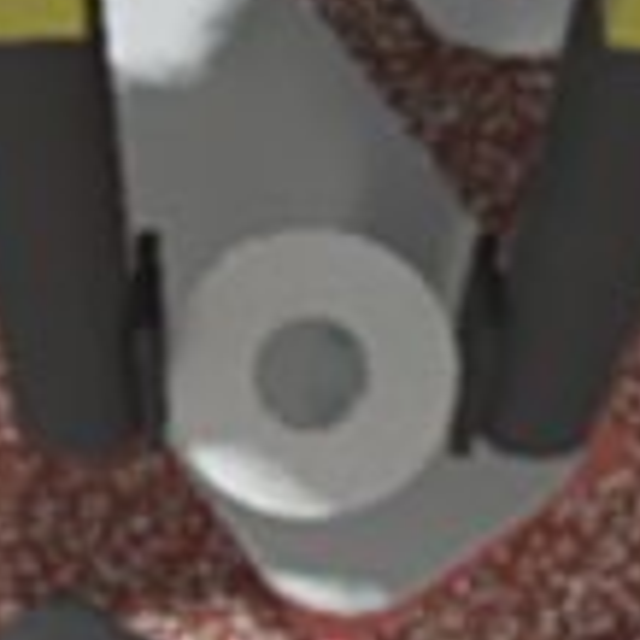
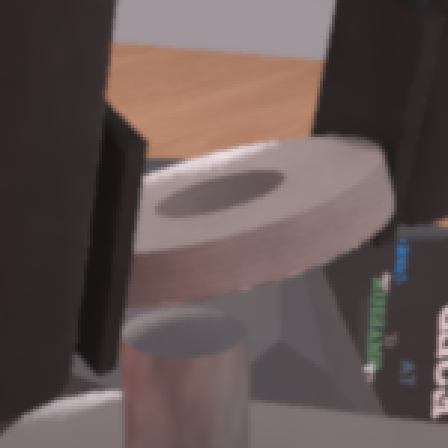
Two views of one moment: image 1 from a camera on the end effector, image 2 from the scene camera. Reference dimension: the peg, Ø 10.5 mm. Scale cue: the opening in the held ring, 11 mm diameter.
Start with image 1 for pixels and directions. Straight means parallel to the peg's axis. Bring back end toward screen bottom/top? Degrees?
Toward screen top, 13°
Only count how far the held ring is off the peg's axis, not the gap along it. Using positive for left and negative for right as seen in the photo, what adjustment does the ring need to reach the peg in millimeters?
-4.0 mm
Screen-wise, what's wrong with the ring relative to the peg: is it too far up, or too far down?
It's too far up on the screen.
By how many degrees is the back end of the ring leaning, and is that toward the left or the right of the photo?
7°, toward the right.
